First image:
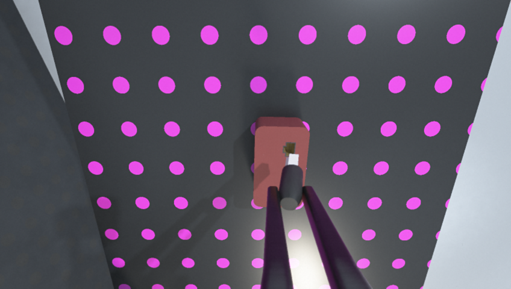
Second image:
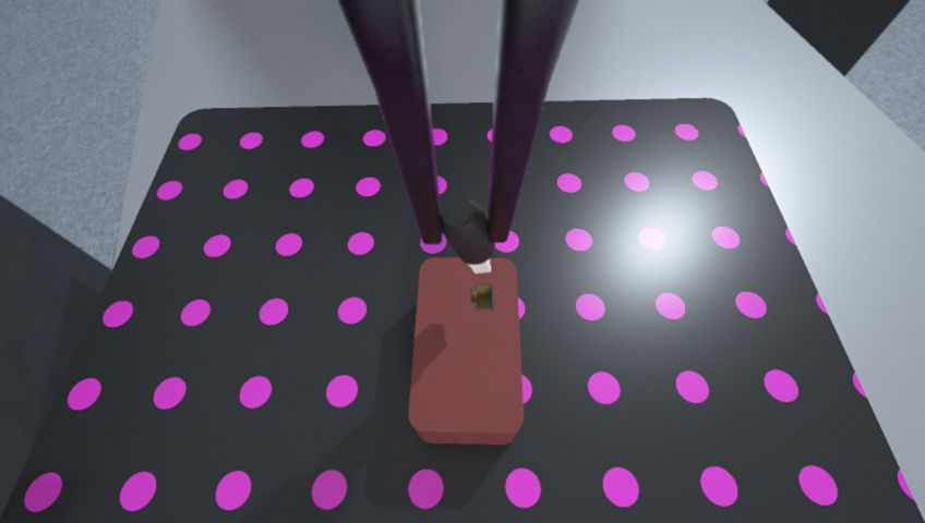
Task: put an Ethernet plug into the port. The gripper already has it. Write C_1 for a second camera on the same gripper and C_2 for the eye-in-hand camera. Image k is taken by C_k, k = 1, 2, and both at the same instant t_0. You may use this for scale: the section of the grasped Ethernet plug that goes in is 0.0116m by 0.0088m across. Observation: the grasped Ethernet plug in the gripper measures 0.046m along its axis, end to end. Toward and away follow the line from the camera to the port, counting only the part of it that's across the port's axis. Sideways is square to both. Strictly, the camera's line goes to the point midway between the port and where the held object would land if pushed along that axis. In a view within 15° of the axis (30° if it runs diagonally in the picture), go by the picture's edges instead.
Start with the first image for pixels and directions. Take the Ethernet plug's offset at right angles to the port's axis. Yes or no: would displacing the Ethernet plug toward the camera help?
No
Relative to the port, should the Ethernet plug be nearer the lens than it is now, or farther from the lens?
Farther
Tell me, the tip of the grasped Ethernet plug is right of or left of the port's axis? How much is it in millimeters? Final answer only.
0 mm
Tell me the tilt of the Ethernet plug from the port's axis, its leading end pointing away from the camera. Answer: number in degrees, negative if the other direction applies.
-6
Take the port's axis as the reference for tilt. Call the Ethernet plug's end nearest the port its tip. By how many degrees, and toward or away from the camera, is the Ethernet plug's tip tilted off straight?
6 degrees, toward the camera.
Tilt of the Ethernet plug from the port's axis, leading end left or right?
Right
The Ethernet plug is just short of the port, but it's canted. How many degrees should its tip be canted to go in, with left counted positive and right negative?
+14°
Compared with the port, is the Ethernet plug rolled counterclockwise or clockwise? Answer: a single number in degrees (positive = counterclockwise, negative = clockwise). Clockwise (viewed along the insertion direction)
2
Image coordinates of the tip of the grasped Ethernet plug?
(293, 160)
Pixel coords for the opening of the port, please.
(290, 149)
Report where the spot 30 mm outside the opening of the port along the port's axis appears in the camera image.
(295, 164)
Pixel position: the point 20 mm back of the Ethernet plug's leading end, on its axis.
(291, 176)
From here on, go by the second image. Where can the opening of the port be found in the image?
(484, 296)
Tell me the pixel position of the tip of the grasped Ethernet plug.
(482, 259)
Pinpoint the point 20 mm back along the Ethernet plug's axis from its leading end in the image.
(473, 242)
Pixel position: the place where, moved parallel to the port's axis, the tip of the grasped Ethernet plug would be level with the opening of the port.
(480, 290)
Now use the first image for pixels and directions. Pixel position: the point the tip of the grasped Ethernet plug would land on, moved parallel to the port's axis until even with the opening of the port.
(288, 146)
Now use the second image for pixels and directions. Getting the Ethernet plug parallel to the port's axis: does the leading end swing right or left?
Left
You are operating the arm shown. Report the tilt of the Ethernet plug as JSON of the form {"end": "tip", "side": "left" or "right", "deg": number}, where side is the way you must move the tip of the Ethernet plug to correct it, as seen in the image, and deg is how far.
{"end": "tip", "side": "left", "deg": 10}
